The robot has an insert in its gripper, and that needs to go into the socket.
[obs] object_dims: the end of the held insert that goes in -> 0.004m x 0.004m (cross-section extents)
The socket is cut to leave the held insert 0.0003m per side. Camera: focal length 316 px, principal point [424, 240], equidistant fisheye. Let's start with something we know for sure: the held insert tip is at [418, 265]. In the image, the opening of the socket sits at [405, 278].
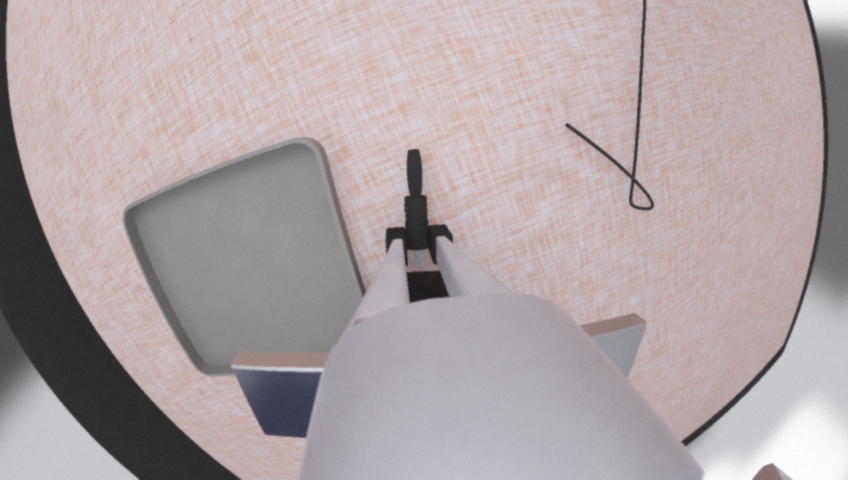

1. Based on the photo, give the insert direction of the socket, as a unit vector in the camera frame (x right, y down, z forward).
[0.01, 0.94, 0.35]

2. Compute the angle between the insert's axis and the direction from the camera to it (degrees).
67.5°

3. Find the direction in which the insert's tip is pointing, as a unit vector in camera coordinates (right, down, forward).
[0.04, 0.95, 0.31]

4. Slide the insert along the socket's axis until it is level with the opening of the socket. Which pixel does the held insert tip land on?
[418, 279]

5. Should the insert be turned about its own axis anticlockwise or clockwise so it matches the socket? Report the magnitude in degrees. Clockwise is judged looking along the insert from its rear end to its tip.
Can't tell exactly from this view: somewhere between 35.0° clockwise and 28.0° anticlockwise. I'd look again from closer, or from another side.

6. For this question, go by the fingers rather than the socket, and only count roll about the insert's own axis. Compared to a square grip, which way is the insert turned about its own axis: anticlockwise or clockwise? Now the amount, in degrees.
Unclear from this view: probably between 19.0° clockwise and 44.0° anticlockwise. I'd look again from closer, or from another side.

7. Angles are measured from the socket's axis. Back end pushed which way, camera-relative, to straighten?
Toward the camera.

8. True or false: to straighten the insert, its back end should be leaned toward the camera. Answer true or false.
true

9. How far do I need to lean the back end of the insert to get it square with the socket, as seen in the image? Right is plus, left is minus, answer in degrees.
1.6°

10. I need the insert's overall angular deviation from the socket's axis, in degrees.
3.1°
